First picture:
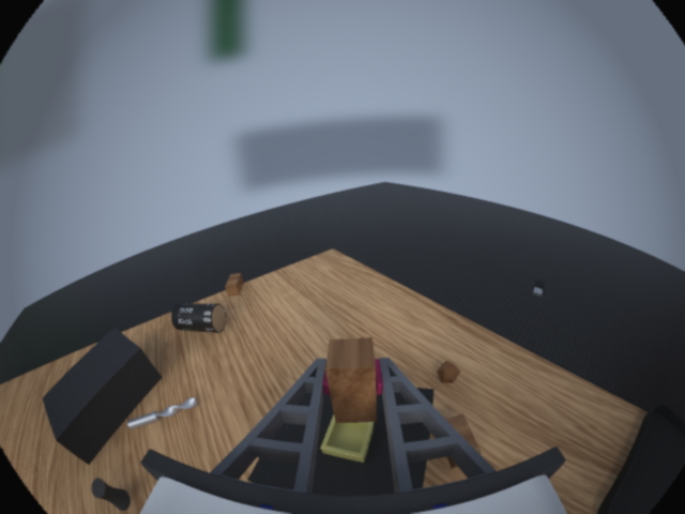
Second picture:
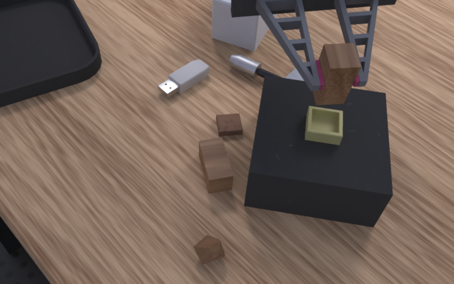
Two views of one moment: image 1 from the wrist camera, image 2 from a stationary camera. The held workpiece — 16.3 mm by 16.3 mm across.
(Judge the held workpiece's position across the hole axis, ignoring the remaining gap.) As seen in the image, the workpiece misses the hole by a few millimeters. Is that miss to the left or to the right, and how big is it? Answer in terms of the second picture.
To the left, 4.1 mm

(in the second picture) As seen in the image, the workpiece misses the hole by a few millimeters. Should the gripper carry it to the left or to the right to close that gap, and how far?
To the right, 4.1 mm

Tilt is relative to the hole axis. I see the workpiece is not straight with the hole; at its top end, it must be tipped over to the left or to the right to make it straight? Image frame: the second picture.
It must be tipped to the left.

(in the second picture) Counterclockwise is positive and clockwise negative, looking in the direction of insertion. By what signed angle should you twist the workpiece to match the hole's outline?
-16°

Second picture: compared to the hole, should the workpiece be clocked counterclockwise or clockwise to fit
clockwise

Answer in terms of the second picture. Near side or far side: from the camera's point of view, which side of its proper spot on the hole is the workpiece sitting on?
Near side

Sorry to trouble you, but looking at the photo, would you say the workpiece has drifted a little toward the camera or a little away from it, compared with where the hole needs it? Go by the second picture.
toward

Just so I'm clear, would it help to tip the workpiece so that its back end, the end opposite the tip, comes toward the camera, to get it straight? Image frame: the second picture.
No
